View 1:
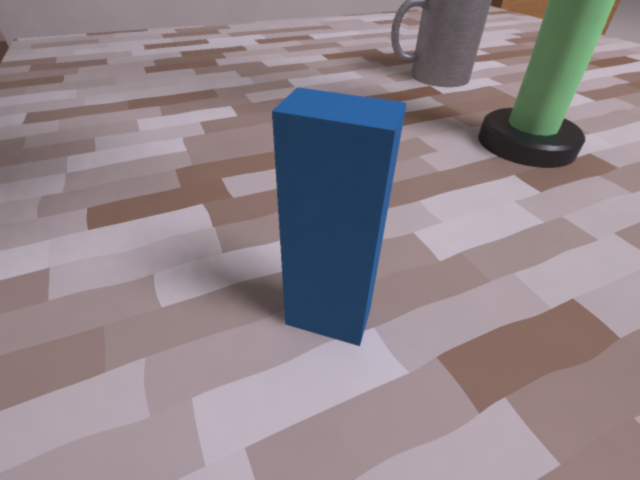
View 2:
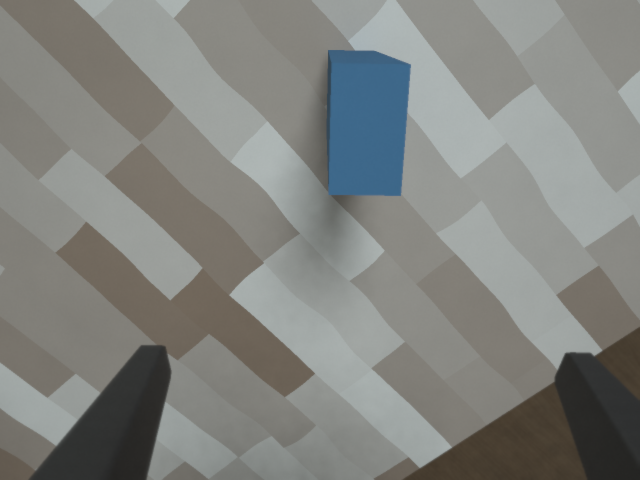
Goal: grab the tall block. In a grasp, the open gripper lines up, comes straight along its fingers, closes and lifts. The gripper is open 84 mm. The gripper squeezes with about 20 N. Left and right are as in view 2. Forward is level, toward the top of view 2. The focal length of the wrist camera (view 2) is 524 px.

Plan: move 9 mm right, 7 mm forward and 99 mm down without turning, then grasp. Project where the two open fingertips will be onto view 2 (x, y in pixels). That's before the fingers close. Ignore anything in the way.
(261, 193) and (478, 197)

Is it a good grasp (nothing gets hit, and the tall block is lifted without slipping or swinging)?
No.

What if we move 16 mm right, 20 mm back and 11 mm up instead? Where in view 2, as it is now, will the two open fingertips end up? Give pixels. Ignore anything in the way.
(239, 472) and (639, 479)

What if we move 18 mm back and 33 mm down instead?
(206, 345) and (500, 350)

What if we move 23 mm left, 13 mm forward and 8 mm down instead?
(68, 287) and (448, 293)

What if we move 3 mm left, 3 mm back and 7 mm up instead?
(144, 390) and (555, 398)

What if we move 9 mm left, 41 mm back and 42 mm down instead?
(190, 390) and (454, 395)

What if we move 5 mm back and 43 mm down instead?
(210, 287) and (495, 292)

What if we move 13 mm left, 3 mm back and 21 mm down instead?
(141, 320) and (471, 326)

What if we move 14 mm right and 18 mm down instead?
(243, 317) and (584, 323)
